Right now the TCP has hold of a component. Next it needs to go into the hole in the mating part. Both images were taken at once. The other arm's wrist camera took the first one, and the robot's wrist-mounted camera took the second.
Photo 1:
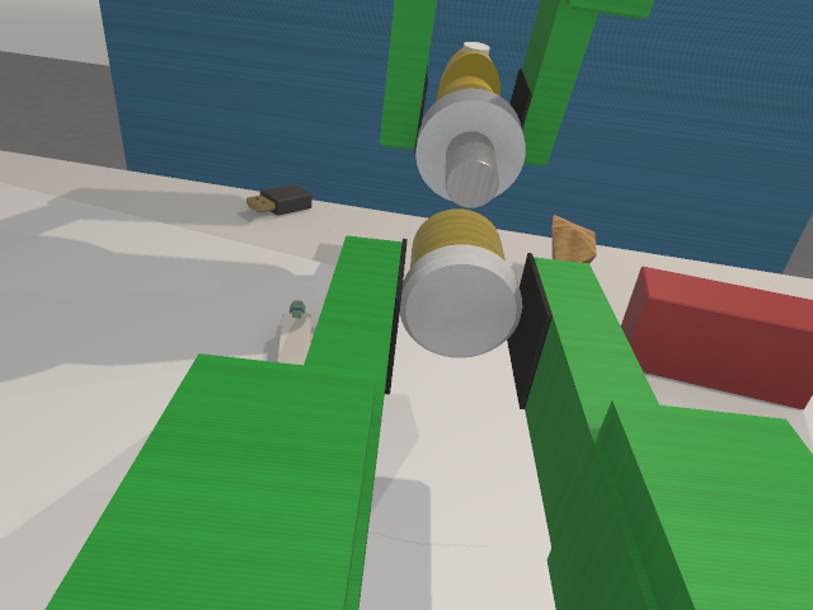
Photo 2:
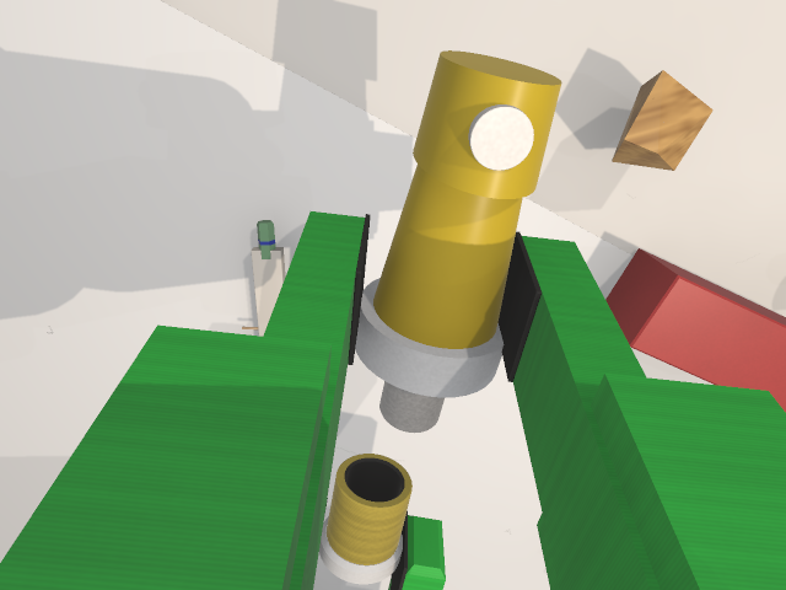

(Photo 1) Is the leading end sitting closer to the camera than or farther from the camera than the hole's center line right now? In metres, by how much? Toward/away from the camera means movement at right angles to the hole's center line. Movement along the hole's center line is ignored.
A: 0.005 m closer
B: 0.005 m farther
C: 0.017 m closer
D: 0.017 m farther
A
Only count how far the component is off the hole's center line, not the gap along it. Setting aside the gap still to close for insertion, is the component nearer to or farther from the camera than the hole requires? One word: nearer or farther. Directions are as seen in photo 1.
nearer
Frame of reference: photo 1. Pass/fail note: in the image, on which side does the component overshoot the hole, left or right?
Right
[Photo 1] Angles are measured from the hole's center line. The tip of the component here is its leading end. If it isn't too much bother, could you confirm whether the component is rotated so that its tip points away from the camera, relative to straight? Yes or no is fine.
Yes
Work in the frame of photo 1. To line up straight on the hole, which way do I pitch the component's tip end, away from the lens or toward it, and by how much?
Toward the lens, 7°
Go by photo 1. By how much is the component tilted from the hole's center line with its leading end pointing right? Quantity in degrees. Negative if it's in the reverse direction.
-2
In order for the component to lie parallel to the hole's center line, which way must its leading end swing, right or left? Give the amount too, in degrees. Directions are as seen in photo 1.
Right, 2°
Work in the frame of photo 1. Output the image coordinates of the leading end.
(472, 185)
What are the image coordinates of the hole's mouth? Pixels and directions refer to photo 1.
(456, 250)
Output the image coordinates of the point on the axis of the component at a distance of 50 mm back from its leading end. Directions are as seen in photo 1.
(468, 117)
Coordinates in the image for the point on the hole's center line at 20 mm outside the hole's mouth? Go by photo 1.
(454, 216)
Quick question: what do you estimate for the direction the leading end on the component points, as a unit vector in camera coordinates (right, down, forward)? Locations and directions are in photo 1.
[-0.06, 0.64, -0.77]
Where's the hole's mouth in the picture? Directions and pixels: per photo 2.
(374, 478)
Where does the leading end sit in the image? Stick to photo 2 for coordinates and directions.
(408, 411)
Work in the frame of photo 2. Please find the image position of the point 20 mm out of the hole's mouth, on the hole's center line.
(387, 419)
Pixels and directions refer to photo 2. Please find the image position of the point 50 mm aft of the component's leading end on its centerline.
(457, 225)
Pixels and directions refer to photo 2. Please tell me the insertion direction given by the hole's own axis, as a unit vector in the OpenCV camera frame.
[-0.18, 0.91, 0.38]
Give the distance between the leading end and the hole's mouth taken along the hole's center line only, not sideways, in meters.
0.028 m
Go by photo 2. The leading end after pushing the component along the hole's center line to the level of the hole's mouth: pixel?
(388, 498)
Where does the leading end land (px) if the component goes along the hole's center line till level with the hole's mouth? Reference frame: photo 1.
(478, 227)
